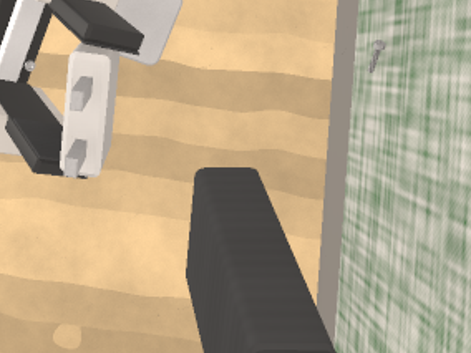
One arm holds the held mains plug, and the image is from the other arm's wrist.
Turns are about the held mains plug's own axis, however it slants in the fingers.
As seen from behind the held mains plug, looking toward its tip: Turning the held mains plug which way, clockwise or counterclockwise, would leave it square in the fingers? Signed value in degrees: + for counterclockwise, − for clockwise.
15
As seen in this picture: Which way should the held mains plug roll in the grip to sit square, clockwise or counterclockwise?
Clockwise
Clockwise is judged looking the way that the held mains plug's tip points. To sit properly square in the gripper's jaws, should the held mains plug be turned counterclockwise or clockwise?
Counterclockwise
